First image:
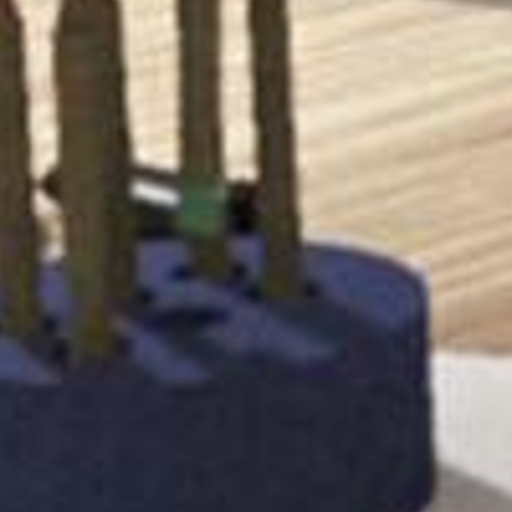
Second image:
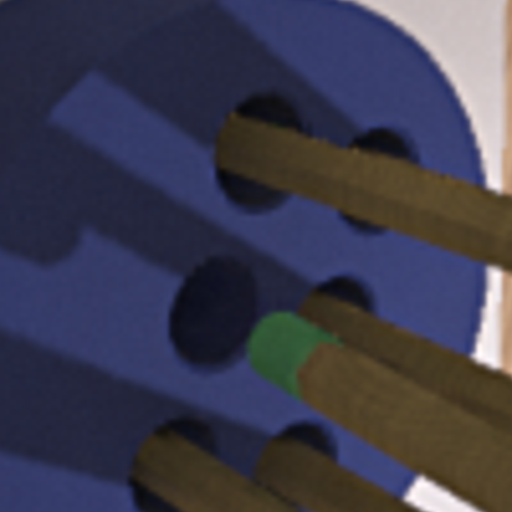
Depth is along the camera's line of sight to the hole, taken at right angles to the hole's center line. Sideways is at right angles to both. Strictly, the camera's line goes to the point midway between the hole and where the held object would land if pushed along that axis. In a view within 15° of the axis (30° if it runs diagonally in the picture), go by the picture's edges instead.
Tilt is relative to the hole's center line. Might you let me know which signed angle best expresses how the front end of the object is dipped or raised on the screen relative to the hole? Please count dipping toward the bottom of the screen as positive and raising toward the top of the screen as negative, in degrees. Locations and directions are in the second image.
-3°
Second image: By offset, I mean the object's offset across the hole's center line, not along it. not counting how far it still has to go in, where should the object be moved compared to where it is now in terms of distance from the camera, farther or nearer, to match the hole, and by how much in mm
farther, 6.9 mm
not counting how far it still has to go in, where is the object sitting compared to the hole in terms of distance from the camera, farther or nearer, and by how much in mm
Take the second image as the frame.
nearer, 6.9 mm
